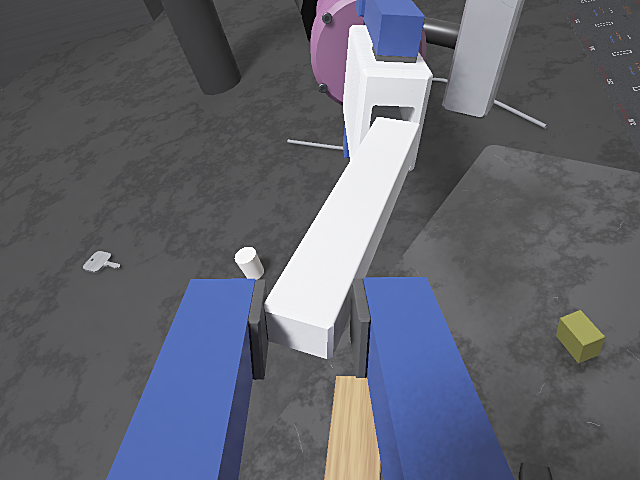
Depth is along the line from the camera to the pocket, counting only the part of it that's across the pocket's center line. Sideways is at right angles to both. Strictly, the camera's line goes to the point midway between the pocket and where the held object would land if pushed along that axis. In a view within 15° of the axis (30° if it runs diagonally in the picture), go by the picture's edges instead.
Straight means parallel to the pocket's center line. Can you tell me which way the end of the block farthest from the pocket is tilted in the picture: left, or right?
Left
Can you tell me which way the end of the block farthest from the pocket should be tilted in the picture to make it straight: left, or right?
Right
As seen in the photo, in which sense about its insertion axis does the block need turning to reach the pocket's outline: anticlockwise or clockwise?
clockwise
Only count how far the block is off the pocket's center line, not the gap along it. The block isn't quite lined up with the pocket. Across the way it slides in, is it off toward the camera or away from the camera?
toward
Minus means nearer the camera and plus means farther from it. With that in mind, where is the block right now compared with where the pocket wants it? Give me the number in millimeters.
-2 mm
